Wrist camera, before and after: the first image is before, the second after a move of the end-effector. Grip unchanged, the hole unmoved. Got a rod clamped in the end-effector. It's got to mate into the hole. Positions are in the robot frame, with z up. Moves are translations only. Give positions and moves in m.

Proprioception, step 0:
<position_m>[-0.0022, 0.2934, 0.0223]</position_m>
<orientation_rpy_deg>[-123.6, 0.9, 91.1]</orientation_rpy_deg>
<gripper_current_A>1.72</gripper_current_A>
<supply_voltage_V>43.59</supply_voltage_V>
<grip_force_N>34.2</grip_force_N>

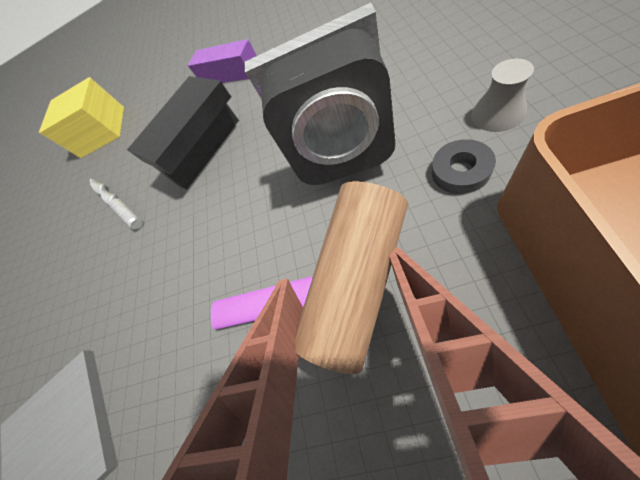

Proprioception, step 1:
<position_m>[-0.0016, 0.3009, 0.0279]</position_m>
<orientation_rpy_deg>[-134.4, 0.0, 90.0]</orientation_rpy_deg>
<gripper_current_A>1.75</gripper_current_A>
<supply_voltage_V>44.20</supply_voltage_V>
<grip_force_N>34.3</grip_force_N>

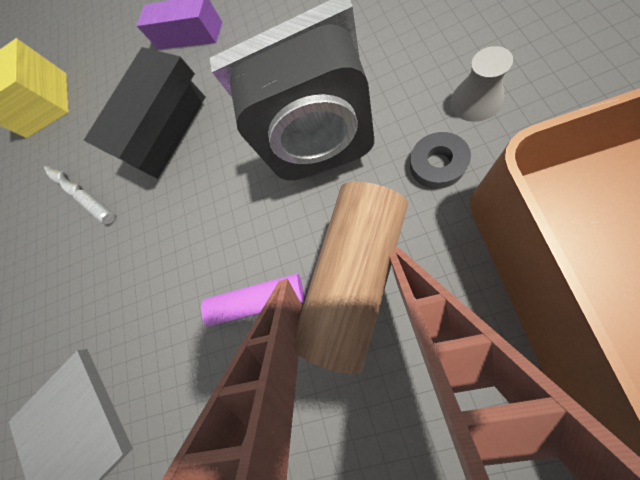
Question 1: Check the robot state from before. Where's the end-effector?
[-0.0016, 0.3009, 0.0279]
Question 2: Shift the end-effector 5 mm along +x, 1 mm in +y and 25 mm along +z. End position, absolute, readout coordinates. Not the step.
[0.0034, 0.3019, 0.0529]
